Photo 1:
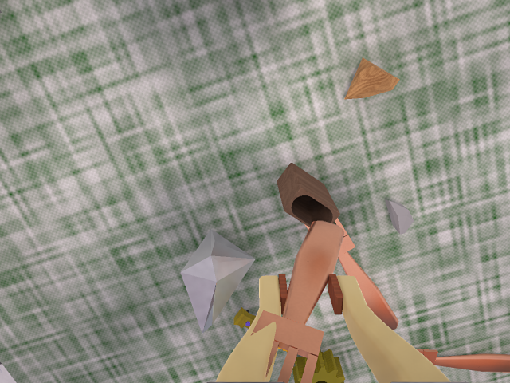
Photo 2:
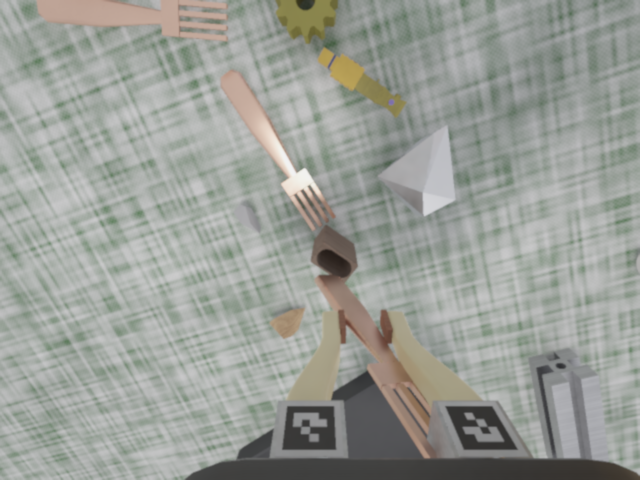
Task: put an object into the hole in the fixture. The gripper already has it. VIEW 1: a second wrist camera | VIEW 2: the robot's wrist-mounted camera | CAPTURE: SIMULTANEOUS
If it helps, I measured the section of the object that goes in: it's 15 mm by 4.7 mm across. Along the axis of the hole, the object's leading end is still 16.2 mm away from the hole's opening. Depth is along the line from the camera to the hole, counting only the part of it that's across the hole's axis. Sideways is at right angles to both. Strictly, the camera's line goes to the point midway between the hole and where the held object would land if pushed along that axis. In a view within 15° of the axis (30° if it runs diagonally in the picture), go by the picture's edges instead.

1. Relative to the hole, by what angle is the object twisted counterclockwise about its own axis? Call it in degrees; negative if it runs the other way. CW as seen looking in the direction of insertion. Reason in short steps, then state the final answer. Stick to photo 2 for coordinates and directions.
Across its leading end, its midline runs from (317, 276) to (332, 276)
Matched to the hole, that would run from (318, 273) to (331, 280)
So it's rolled about 25° counterclockwise
So: 25
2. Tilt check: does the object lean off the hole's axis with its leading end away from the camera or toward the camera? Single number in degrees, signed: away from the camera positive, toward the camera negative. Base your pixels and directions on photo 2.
-2
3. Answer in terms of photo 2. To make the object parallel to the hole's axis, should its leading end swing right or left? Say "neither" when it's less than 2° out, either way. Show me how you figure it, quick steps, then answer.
Leading end at (325, 276)
50 mm back along its center line: (364, 329)
If it were straight, that would be at (321, 328)
The difference has a component of 43.3 px right
At about 2.48 px/mm, that's 43.3 / 2.48 = 17.5 mm
Its tail end leans asin(17.5 / 50) = 20° that way, so its leading end points left
So: right
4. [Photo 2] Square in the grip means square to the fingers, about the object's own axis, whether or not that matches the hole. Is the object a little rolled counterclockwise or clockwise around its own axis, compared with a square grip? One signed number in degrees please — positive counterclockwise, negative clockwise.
-10
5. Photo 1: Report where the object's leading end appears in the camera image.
(329, 225)
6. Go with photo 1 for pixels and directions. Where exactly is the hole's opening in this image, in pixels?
(312, 212)
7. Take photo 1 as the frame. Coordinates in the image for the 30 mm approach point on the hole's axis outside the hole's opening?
(324, 242)
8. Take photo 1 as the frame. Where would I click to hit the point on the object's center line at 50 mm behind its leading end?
(307, 284)
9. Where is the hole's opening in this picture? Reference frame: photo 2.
(334, 263)
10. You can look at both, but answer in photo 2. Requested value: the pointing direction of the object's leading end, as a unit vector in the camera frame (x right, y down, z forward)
[-0.31, -0.33, 0.89]
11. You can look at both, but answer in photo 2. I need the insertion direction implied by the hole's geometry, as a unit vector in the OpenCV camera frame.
[0.04, -0.31, 0.95]
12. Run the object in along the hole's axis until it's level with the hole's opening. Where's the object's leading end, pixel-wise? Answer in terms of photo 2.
(326, 265)
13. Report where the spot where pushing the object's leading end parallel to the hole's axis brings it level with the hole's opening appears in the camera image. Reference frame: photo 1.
(322, 210)
